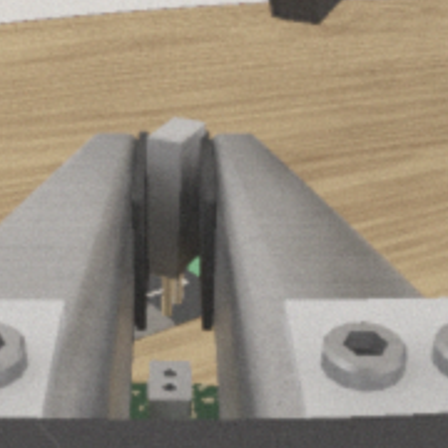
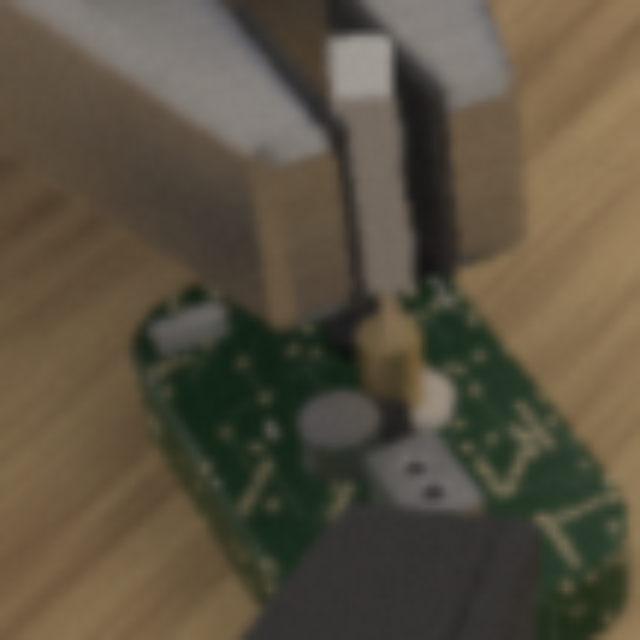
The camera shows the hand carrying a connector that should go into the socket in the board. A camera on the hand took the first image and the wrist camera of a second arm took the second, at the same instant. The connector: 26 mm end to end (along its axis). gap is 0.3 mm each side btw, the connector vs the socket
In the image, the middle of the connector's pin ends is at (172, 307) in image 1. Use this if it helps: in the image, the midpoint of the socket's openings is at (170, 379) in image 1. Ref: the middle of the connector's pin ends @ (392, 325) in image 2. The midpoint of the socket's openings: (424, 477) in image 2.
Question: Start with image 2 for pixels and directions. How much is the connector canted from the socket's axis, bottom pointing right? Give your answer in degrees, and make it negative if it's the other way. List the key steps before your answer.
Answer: Bottom at (392, 325)
20 mm back along its center line: (368, 131)
If it were straight, that would be at (368, 131)
The difference has a component of 0.0 px left
At about 13.16 px/mm, that's 0.0 / 13.16 = 0.0 mm
Its top leans asin(0.0 / 20) = 0° that way
So: 0

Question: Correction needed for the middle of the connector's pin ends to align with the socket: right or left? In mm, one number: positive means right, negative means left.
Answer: 1.1

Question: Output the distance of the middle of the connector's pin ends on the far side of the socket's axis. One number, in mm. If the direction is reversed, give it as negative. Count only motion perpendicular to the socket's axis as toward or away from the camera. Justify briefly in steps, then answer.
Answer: Image 2: bottom at (392, 325), socket at (424, 477)
Image 1: bottom at (172, 307), socket at (170, 379)
Let g be the gap along the axis, d the offset away from image 2's camera, and s the offset to the right in image 2
s ≈ -1.1 mm
In image 2 it looks 12.7 mm out along the axis: 0.71 g + 0.7 d = 12.7
In image 1 it looks 10.0 mm out along the axis: 0.8 g - 0.56 d + 0.21 s = 10.0
Solving: g = 14.9 mm, d = 3.0 mm
So: 3.0

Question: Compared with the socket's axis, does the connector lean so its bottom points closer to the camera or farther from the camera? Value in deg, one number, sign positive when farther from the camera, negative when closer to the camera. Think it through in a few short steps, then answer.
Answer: If it were straight, the connector would be seen about 49° from end-on
It's seen about 49° from end-on
Its top leans 49 - 49 = 0°
So: 0
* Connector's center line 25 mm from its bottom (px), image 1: (177, 137)
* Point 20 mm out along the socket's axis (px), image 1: (173, 264)
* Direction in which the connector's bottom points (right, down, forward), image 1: [-0.03, 0.90, 0.44]
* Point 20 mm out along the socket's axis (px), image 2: (403, 300)
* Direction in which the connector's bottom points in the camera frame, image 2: [-0.01, 0.75, 0.67]
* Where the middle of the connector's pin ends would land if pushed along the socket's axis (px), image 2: (408, 455)
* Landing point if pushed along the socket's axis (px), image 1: (169, 392)
